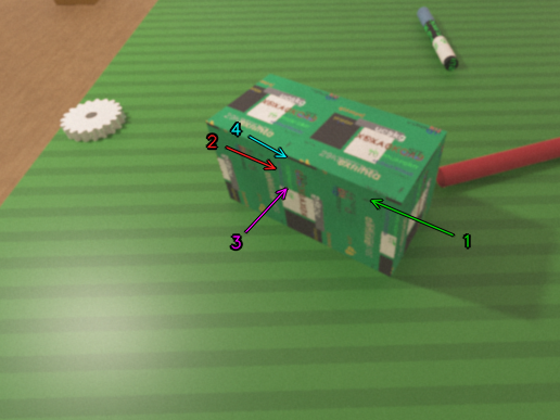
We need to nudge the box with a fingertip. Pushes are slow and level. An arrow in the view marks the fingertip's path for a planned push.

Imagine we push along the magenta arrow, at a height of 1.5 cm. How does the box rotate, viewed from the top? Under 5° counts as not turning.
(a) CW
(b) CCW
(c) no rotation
a
